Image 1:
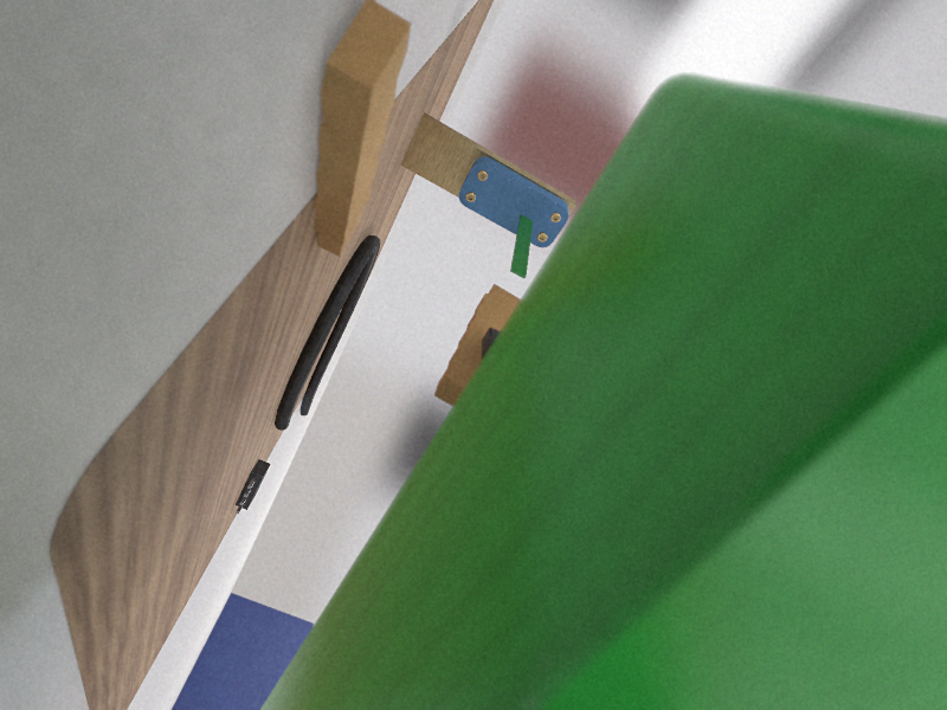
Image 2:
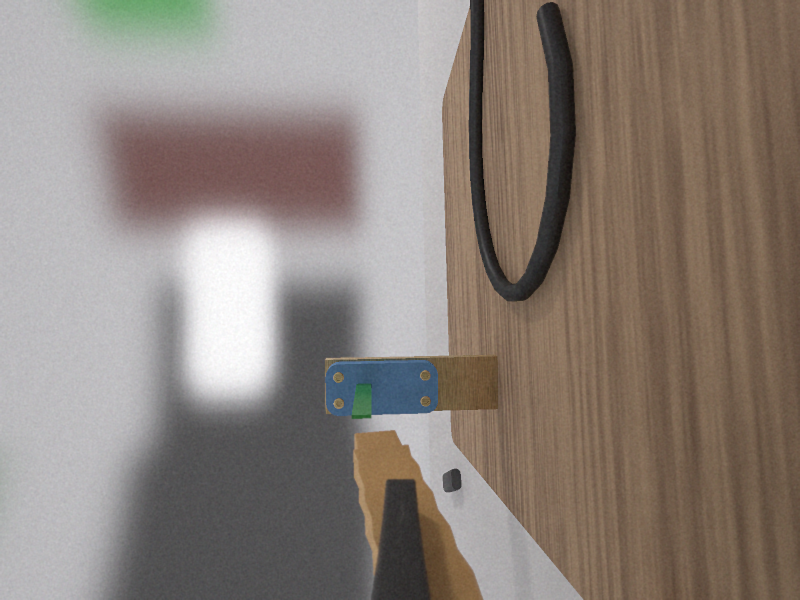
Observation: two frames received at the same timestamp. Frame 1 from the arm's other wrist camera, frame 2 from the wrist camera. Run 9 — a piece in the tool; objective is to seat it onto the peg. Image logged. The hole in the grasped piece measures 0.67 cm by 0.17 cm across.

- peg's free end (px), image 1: [518, 274]
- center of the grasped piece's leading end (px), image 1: [504, 298]
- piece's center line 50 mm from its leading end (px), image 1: [473, 373]
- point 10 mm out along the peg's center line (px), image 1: [516, 287]
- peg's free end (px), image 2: [361, 416]
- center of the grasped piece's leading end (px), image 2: [375, 442]
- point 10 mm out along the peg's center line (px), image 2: [360, 425]
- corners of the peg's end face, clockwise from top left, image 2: [351, 415], [371, 414], [371, 418], [351, 419]
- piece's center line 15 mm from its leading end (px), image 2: [384, 468]
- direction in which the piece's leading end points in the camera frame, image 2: [-0.19, -0.11, 0.97]
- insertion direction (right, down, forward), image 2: [-0.06, -0.02, 1.00]
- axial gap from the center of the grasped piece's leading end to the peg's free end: 22.3 mm
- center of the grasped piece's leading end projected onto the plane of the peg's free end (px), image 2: [374, 419]
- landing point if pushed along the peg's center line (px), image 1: [509, 267]

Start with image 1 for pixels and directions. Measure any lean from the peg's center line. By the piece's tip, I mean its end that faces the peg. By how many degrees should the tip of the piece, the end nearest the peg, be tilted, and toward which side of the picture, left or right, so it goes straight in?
5° to the left

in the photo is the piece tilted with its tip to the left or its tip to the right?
right

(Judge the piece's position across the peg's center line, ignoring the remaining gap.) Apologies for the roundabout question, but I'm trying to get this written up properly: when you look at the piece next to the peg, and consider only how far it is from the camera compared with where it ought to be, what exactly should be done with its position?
Move it farther from the camera

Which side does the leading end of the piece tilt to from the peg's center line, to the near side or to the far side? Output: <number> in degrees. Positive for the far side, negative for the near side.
+8

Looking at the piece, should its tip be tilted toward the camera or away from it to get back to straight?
toward

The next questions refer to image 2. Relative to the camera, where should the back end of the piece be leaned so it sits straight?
Toward the camera

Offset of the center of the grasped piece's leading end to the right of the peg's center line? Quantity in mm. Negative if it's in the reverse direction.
+4.1
